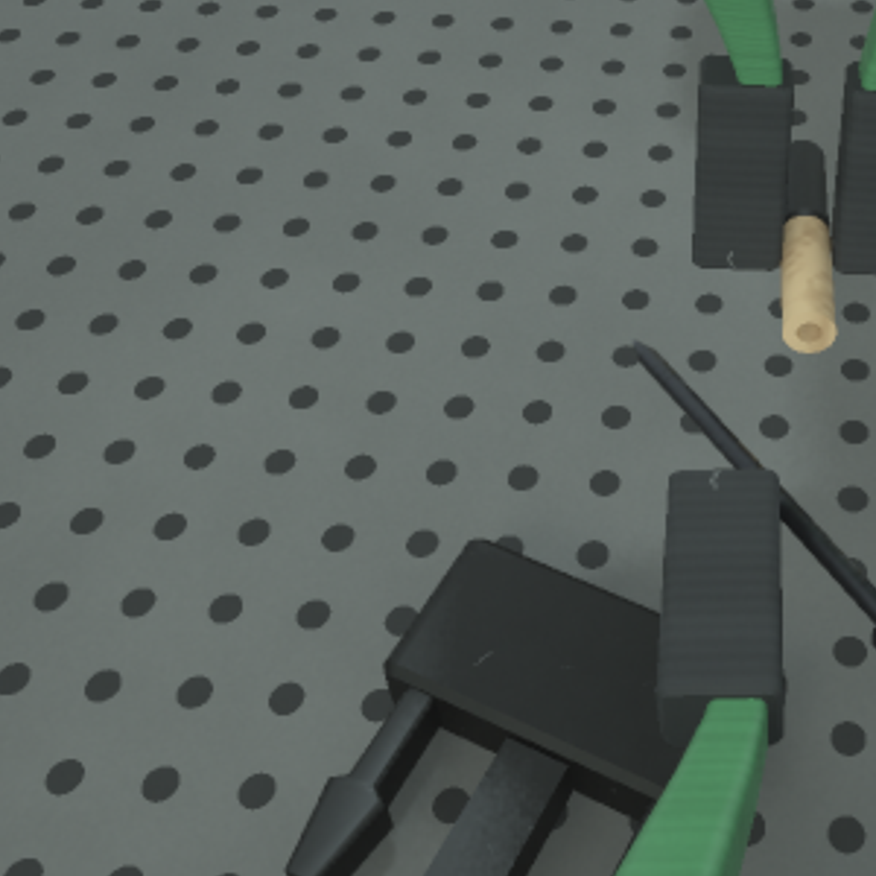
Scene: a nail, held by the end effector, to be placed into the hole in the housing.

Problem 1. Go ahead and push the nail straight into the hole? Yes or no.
No. Tilt the nail's back end 33 deg to the left and 4 deg further from the camera, pivoting on its tip. Shift the nail 17 mm to the right and 1 mm nearer to the camera. Then push it straight in.
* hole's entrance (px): (809, 332)
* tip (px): (633, 340)
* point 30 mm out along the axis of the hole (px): (820, 576)
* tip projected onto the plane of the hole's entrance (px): (633, 339)
